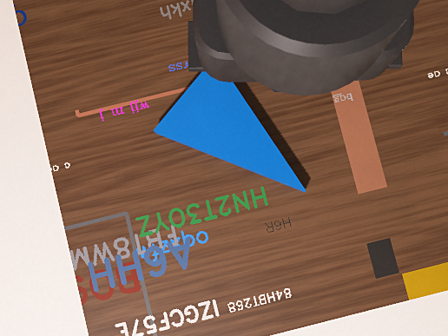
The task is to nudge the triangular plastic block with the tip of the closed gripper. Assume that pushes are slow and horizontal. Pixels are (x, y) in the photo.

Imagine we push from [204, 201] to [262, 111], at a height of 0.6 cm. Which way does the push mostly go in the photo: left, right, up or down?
up

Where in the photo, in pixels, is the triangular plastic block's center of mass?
[224, 126]

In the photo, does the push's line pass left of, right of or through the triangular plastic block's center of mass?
Right of it

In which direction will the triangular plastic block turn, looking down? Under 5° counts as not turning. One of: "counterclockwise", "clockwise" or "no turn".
counterclockwise
